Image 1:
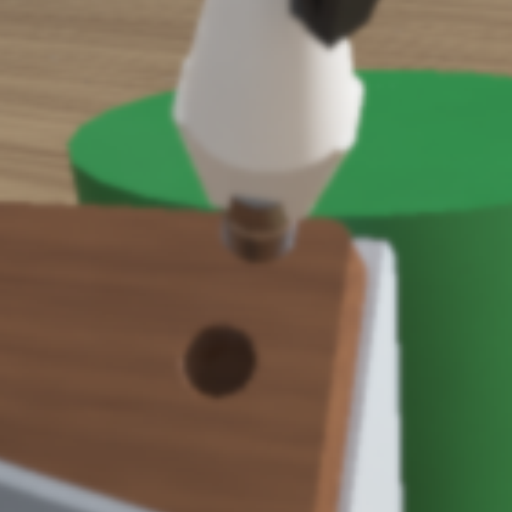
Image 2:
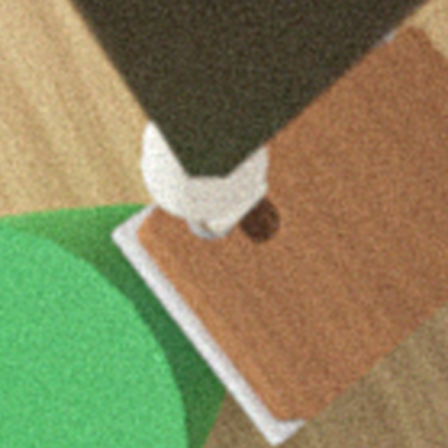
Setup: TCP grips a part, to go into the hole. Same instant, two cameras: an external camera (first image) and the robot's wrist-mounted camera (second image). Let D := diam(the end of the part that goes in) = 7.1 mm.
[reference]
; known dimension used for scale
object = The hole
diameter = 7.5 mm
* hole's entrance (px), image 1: (218, 361)
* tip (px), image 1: (257, 234)
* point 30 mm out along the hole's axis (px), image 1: (133, 251)
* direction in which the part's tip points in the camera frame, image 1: [0.10, 0.60, 0.79]
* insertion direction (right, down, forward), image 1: [0.38, 0.43, 0.82]
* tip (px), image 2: (211, 216)
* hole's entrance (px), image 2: (260, 219)
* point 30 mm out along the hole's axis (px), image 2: (337, 161)
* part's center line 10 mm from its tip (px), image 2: (208, 193)
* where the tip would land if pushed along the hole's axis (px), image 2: (194, 231)
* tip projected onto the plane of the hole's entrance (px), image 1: (279, 268)

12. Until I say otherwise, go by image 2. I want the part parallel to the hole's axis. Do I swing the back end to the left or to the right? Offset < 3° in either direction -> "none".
right

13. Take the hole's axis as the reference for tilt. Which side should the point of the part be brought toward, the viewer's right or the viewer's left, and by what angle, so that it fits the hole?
The viewer's left, 19°

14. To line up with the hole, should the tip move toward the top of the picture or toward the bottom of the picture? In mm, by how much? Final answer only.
up, 2.7 mm

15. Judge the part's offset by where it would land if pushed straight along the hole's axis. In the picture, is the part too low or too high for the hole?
It's too low in the picture.

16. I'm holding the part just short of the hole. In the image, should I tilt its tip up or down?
Up

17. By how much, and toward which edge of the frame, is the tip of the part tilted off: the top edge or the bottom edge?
3° toward the bottom edge

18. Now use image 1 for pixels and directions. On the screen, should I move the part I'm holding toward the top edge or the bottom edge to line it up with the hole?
bottom

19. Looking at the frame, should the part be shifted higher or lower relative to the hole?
Lower
